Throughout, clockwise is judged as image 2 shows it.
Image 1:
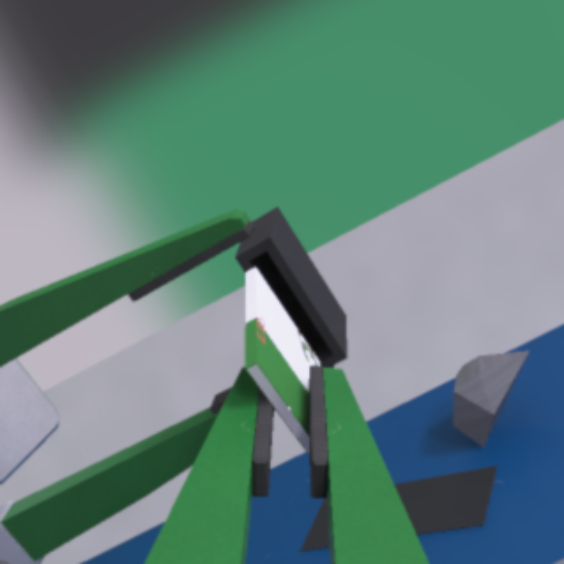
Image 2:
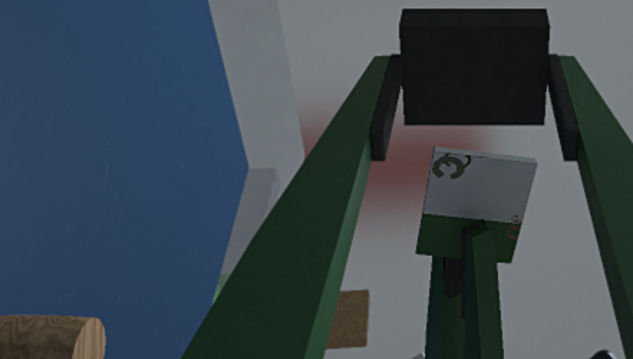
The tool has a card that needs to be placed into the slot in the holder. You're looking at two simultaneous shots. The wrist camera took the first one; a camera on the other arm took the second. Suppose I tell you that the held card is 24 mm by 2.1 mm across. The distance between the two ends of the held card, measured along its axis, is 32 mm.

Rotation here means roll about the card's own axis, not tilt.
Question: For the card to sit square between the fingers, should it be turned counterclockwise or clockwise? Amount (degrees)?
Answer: 31 degrees counterclockwise
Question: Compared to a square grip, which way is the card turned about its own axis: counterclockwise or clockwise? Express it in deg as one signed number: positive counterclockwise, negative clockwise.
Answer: -31
